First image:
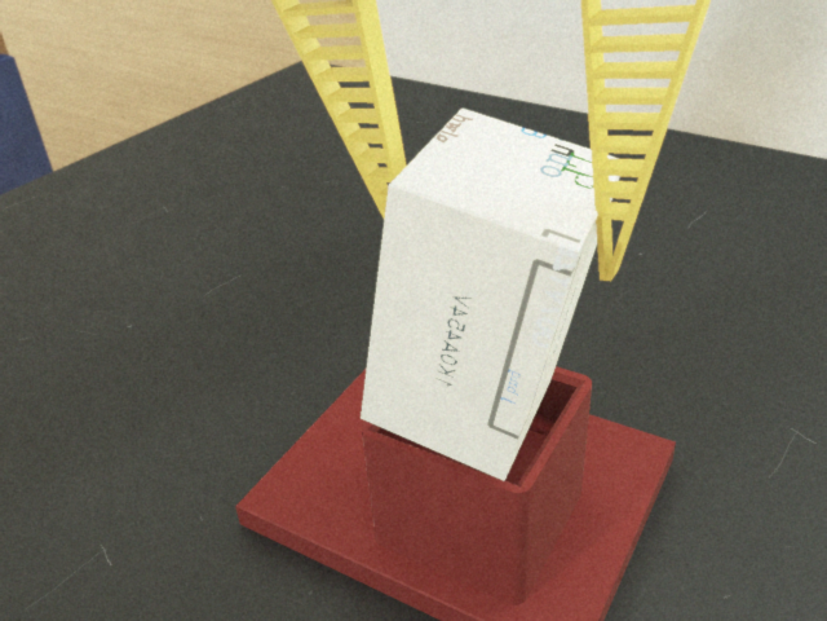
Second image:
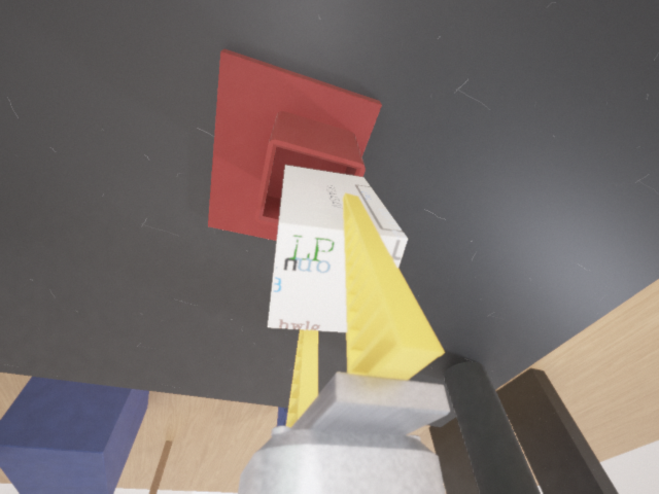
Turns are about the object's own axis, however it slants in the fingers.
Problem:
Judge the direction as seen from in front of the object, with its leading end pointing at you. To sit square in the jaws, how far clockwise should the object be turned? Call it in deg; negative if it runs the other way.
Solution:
-6.1
